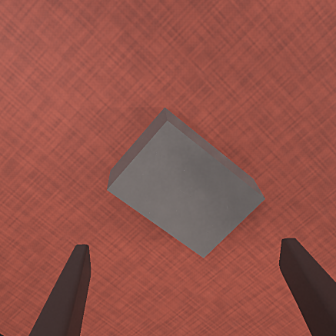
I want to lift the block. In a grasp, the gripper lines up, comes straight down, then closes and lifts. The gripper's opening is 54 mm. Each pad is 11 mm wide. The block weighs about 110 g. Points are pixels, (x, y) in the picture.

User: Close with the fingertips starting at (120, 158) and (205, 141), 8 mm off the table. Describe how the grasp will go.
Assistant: A finger hits the block on the way in.
